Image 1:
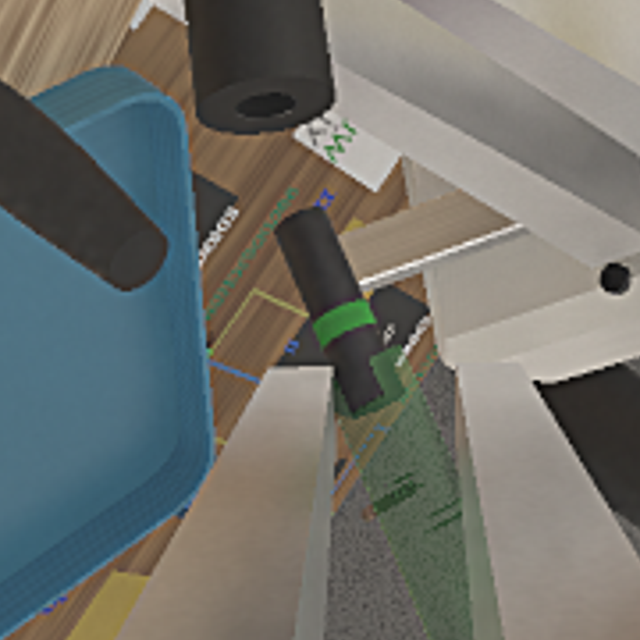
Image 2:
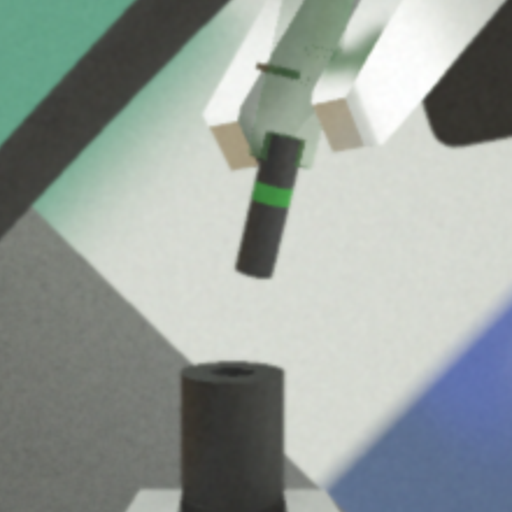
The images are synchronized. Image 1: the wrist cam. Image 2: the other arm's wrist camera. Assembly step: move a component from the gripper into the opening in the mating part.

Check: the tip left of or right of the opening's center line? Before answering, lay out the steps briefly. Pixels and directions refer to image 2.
Tip at (253, 273), opening at (232, 371)
Gap along the axis ≈ 11.5 mm
Pushed straight in, it lands at (252, 369)
Its miss has a component of 20.2 px right
Scale that way ≈ 8.42 px/mm
Offset = 20.2 / 8.42 = 2.4 mm
So: Right

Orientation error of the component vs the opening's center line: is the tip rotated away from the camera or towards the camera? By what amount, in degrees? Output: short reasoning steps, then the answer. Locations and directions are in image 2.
If it were straight, the component would be seen about 84° from end-on
It's seen about 77° from end-on
Its tail end leans 84 - 77 = 7° towards the camera, so its tip points away from the camera
So: Away, 7°

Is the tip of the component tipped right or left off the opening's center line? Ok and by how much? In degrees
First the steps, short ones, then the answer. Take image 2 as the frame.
Tip at (253, 273)
30 mm back along its center line: (314, 15)
If it were straight, that would be at (254, 12)
The difference has a component of 58.9 px right
At about 8.92 px/mm, that's 58.9 / 8.92 = 6.6 mm
Its tail end leans asin(6.6 / 30) = 13° that way, so its tip points left
So: Left, 13°

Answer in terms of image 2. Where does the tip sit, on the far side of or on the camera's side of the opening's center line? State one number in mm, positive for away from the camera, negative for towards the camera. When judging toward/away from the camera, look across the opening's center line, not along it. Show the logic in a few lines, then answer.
Image 2: tip at (253, 273), opening at (232, 371)
Image 1: tip at (299, 220), opening at (266, 106)
Let g be the gap along the axis, d the offset away from image 2's camera, and s the offset to the right in image 2
s ≈ 2.4 mm
In image 2 it looks 11.5 mm out along the axis: 0.98 g + 0.21 d = 11.5
In image 1 it looks 1.4 mm across the axis (right is positive): -0.58 d + 0.82 s = 1.4
Solving: g = 11.5 mm, d = 1.0 mm
So: 1.0

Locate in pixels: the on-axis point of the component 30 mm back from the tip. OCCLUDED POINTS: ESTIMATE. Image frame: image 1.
(451, 571)

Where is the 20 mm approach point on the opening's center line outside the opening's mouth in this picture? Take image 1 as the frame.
(296, 329)

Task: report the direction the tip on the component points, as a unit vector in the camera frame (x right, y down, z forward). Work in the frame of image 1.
[-0.42, -0.80, 0.43]

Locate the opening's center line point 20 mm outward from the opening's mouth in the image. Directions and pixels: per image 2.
(232, 201)

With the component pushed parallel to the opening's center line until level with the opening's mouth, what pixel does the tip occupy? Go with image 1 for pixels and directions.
(281, 94)
